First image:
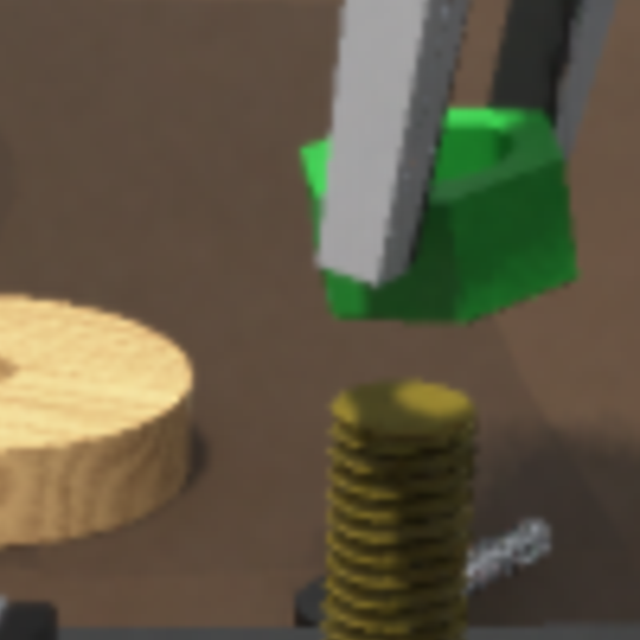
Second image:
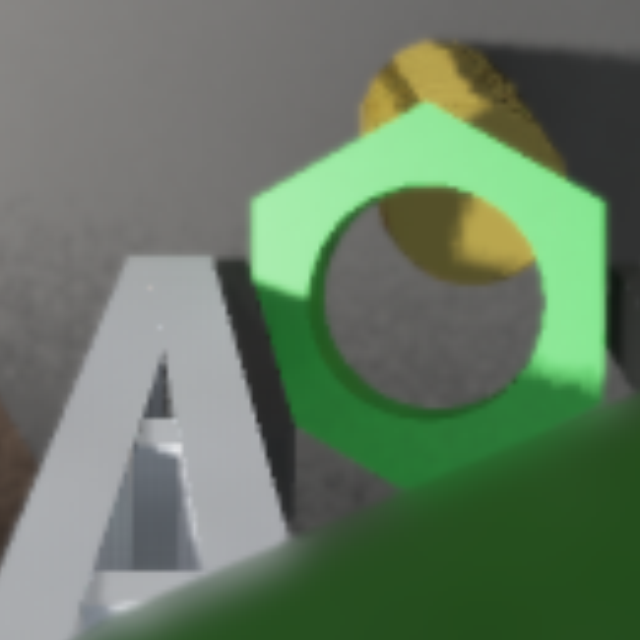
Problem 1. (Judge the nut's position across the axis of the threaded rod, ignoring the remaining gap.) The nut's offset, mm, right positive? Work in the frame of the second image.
-2 mm
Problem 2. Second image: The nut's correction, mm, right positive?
2 mm
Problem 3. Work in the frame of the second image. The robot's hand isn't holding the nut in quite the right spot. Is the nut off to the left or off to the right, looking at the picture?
It's off to the left.
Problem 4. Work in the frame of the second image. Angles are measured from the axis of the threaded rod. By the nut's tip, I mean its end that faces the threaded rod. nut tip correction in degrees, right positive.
-6
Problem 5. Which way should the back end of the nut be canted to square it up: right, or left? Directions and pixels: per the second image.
It should be canted right.
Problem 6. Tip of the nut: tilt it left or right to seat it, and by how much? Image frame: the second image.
Left by 6°
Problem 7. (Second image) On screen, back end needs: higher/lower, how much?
Lower, 8°
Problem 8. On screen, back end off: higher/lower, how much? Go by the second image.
Higher, 8°
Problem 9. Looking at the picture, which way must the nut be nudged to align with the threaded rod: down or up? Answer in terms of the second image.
Up
